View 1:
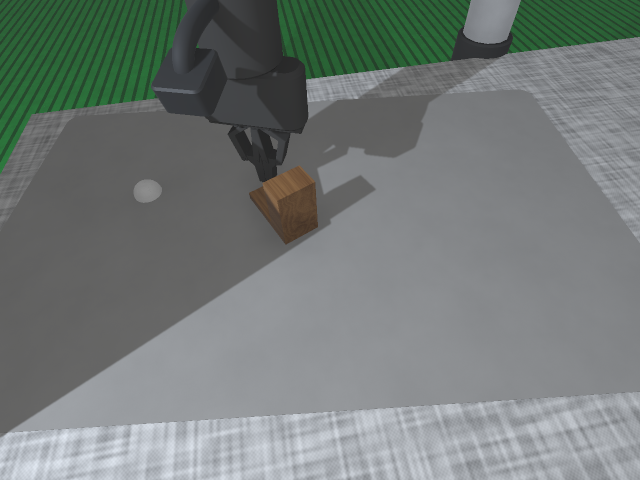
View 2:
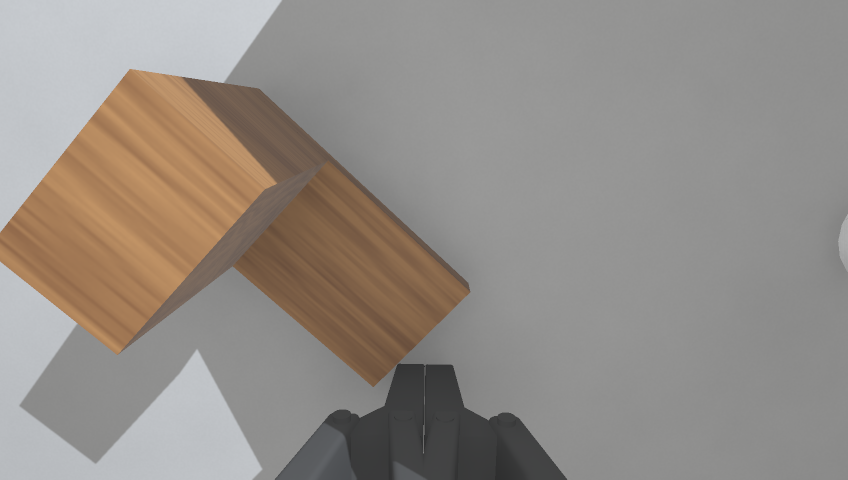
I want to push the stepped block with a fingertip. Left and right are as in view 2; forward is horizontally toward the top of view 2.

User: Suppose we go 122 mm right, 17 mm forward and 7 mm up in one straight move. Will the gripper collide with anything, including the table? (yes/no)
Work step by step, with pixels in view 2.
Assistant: Path of the gripper's tip: (424, 389) to (844, 349)
Height above the table: 4 mm to 11 mm
Nothing is in the way.
Answer: no
